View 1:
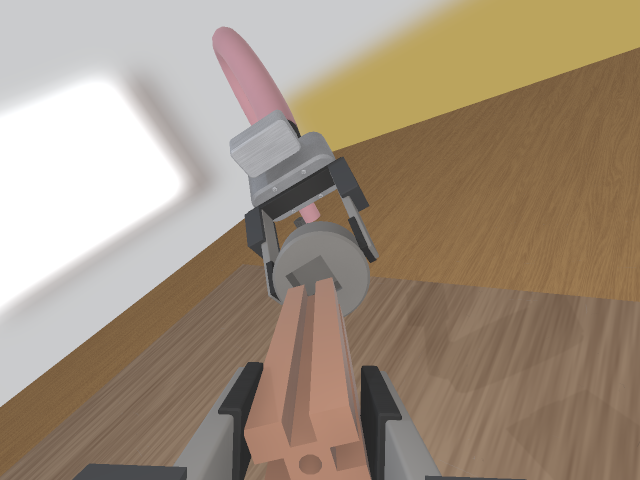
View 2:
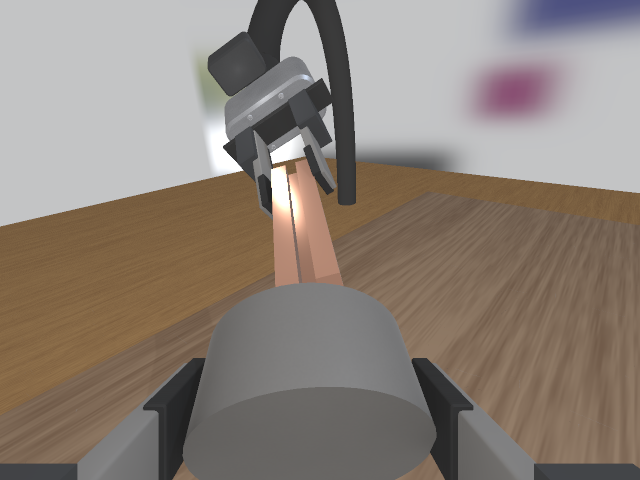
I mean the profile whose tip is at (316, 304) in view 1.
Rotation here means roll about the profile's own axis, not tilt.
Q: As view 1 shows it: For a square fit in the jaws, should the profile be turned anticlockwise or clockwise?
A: clockwise

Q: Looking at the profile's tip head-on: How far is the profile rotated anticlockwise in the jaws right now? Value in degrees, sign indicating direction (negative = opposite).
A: -17
